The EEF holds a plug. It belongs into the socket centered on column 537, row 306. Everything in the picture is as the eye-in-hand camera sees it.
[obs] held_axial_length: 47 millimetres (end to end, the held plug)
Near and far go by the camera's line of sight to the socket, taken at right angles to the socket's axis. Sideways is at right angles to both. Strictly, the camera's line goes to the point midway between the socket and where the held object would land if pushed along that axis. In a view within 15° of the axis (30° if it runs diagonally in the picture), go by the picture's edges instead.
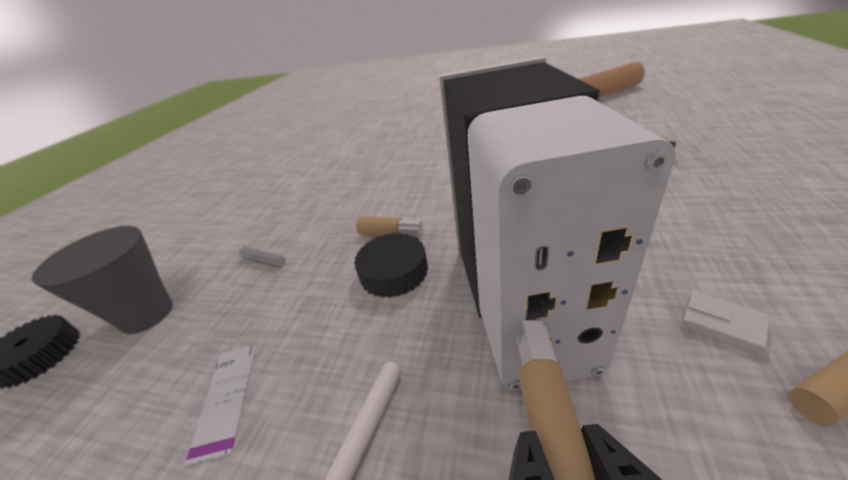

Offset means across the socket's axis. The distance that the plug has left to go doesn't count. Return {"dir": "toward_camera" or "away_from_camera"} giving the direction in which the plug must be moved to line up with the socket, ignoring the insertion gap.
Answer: {"dir": "toward_camera"}

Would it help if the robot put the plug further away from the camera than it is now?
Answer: No

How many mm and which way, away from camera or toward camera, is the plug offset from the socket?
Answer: 9.2 mm away from the camera.

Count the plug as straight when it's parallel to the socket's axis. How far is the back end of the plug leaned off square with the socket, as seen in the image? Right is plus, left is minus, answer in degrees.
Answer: -7°

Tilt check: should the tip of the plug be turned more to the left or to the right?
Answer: left

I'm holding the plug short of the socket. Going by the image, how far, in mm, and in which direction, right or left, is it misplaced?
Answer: 6.1 mm, left

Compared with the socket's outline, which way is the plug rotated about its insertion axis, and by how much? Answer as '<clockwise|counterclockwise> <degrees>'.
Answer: clockwise 9

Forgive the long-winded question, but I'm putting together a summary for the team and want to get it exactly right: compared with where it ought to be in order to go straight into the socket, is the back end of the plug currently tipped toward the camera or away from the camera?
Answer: Away

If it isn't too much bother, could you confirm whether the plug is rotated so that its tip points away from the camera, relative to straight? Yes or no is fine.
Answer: No
